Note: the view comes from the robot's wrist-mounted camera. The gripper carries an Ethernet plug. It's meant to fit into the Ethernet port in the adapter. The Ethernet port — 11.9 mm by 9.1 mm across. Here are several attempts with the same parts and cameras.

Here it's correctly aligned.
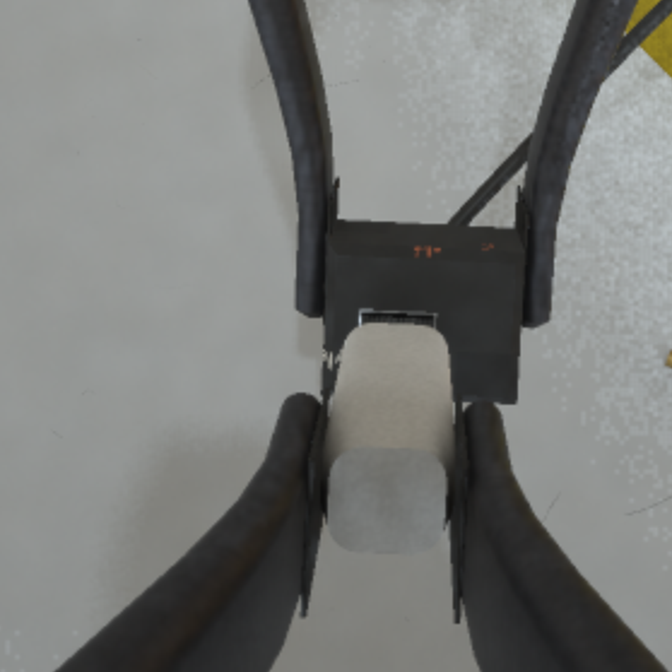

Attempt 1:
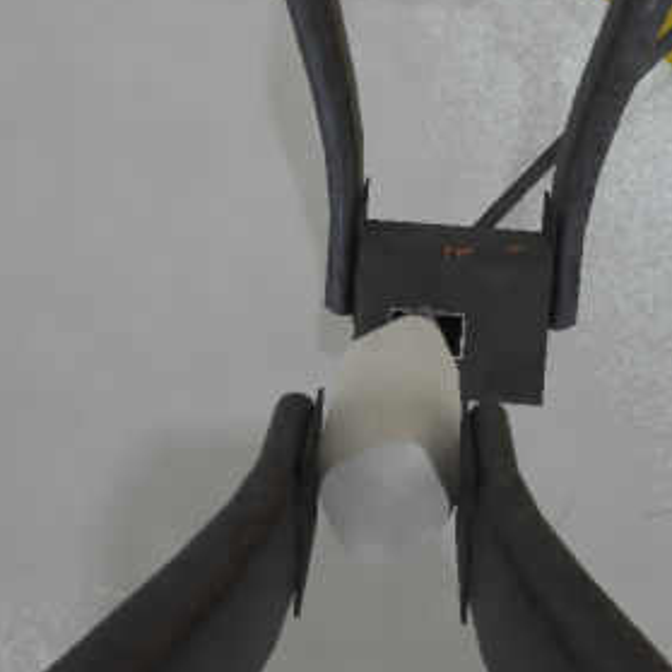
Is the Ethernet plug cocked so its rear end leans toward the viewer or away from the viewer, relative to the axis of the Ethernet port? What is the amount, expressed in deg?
Away, 0.1 degrees

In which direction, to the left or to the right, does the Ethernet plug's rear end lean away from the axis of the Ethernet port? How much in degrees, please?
Left, 1.2 degrees

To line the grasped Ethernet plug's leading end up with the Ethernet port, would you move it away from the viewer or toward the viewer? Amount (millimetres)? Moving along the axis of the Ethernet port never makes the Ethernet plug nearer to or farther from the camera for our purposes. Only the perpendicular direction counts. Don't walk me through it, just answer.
Away, 0.7 mm
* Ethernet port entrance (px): (426, 333)

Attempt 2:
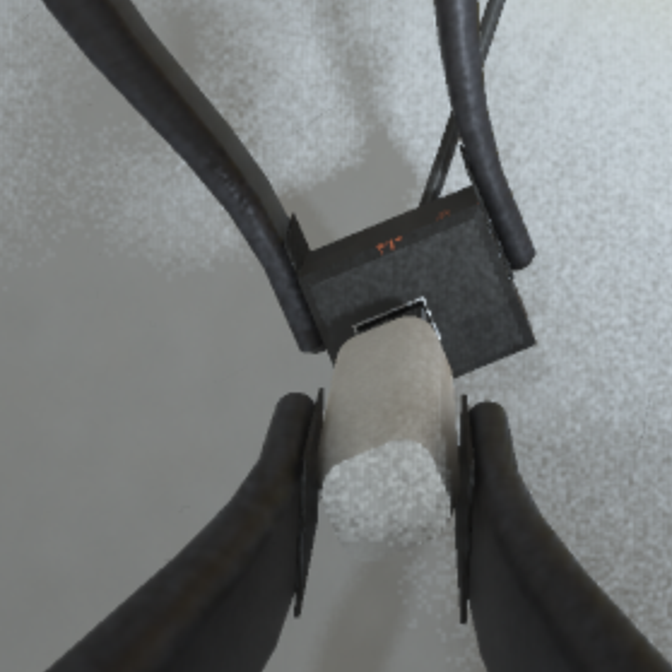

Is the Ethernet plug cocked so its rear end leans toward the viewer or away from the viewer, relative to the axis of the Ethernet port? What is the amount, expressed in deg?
Toward, 0.1 degrees

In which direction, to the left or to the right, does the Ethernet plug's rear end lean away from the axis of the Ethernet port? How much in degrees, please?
Right, 0.1 degrees

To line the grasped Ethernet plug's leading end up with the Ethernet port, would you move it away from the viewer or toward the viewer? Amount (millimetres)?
Toward, 0.1 mm
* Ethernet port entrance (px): (396, 332)

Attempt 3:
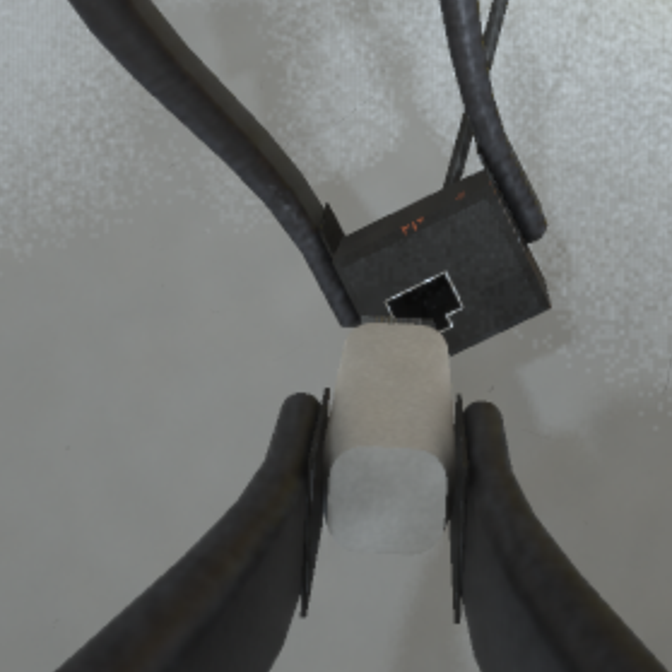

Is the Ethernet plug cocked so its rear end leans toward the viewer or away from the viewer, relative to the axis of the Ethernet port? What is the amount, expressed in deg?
Toward, 1.6 degrees

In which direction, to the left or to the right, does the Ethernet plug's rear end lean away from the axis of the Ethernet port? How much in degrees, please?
Right, 2.3 degrees

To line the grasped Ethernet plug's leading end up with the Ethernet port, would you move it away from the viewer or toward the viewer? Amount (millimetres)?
Away, 1.2 mm
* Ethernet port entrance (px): (424, 304)

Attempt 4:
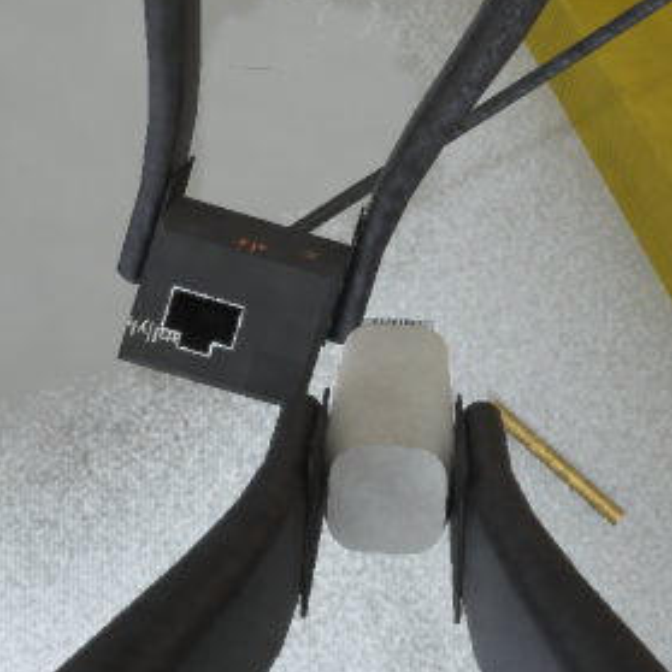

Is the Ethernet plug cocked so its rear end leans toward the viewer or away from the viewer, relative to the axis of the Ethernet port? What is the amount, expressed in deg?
0.0 degrees

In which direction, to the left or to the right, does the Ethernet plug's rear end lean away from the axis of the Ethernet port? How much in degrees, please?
0.0 degrees
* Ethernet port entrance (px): (202, 317)

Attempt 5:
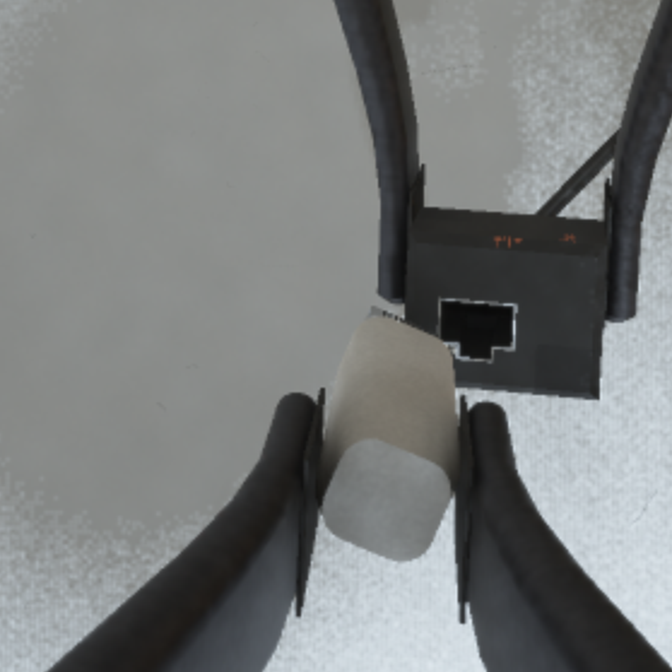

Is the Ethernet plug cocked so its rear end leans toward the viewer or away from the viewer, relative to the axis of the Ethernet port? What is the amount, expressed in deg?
Toward, 3.0 degrees

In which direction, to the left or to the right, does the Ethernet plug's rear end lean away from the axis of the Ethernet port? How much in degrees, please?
Right, 6.5 degrees

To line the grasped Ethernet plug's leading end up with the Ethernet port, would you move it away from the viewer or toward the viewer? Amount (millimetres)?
Toward, 6.0 mm
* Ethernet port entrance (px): (476, 324)

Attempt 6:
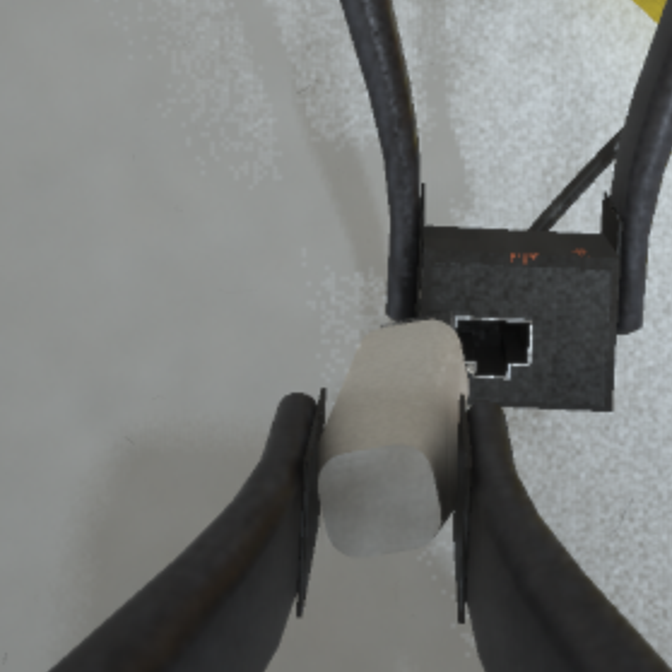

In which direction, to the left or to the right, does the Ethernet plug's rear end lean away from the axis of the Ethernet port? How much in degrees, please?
Left, 4.9 degrees

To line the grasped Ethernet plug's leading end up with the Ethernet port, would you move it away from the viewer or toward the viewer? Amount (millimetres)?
Away, 2.2 mm
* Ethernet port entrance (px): (492, 341)

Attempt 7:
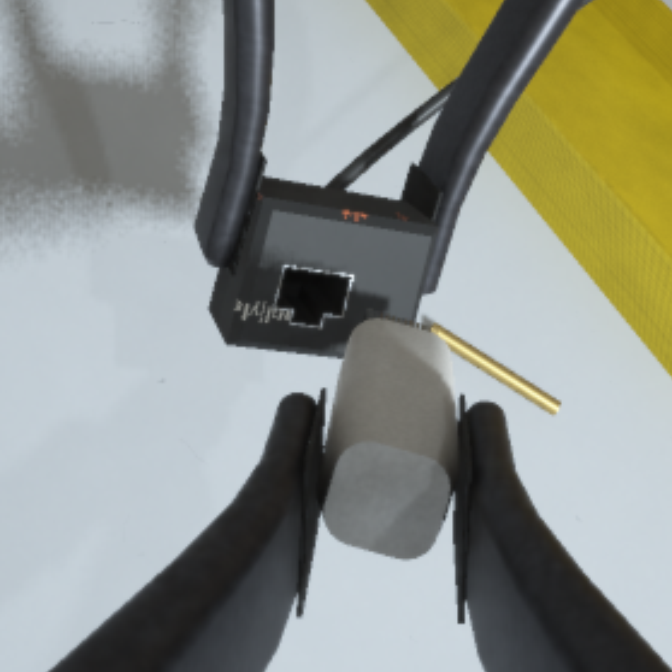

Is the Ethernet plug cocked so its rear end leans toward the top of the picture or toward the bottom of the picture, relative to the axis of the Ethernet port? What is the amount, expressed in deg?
Up, 4.1 degrees

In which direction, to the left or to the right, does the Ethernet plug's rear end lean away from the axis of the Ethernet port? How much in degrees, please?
Left, 20.1 degrees

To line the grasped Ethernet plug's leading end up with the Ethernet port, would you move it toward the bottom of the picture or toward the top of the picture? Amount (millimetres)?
Up, 4.6 mm
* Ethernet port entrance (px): (313, 291)
